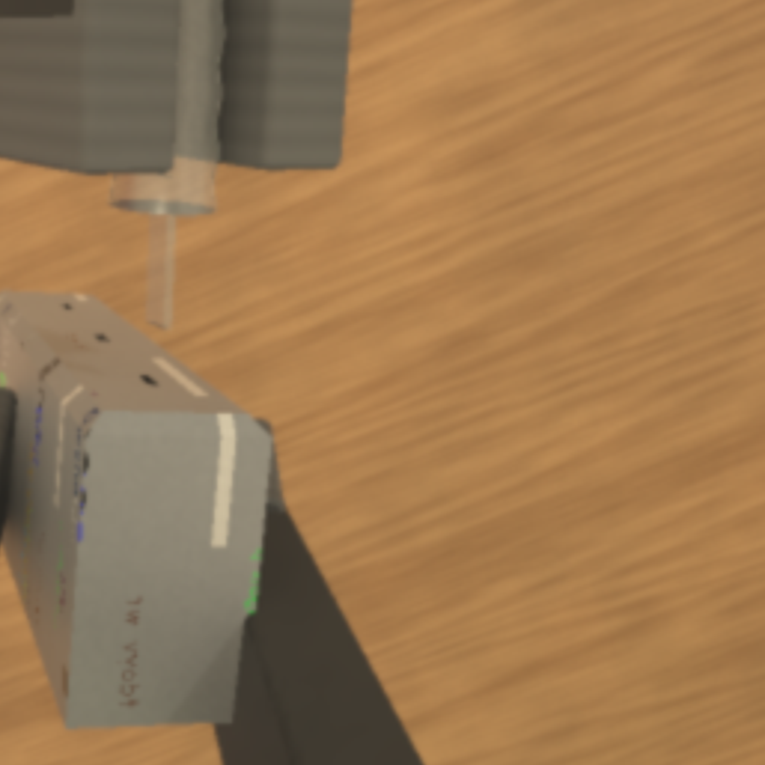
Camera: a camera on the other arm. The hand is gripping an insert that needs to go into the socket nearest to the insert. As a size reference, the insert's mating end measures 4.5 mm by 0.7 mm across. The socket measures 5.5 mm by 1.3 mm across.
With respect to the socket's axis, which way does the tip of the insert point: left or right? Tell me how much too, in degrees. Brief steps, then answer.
Tip at (157, 325)
10 mm back along its center line: (161, 222)
If it were straight, that would be at (165, 222)
The difference has a component of 4.3 px left
At about 10.47 px/mm, that's 4.3 / 10.47 = 0.4 mm
Its rear end leans asin(0.4 / 10) = 2° that way, so its tip points right
Answer: right, 2 degrees
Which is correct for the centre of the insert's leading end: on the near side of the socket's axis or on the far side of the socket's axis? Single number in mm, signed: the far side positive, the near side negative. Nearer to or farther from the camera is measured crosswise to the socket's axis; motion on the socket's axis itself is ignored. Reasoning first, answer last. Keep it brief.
Tip at (157, 325), socket at (148, 380)
Gap along the axis ≈ 5.9 mm
Pushed straight in, it lands at (152, 384)
Its miss has a component of 3.5 px to the near side
Scale that way ≈ 1.94 px/mm
Offset = 3.5 / 1.94 = 1.8 mm
Answer: -1.8
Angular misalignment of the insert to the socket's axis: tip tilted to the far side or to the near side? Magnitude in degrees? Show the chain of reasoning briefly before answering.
If it were straight, the insert would be seen about 82° from end-on
It's seen about 78° from end-on
Its rear end leans 82 - 78 = 4° to the near side, so its tip points to the far side
Answer: far side, 4 degrees
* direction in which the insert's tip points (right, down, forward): [-0.03, 0.97, 0.25]
